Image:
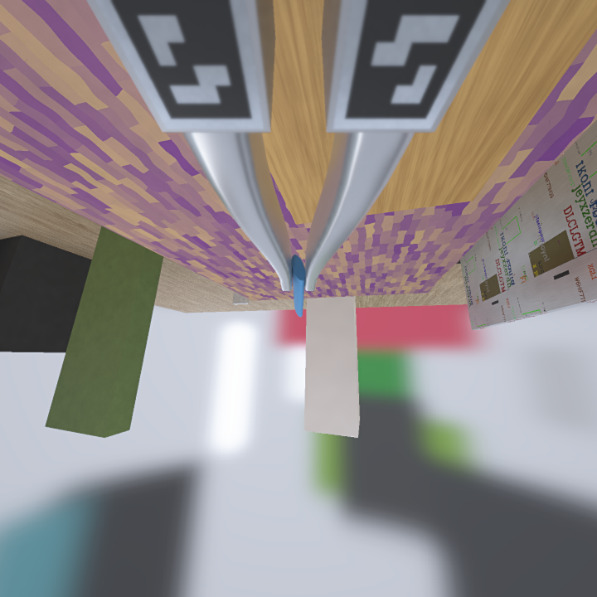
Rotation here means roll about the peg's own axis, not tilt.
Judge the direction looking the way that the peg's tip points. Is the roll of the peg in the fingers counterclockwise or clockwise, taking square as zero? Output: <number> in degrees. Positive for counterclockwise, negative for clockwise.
17
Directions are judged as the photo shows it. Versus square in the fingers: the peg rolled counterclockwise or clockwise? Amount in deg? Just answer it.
Counterclockwise, 17°
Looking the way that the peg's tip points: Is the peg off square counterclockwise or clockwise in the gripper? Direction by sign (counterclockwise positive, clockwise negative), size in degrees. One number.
17
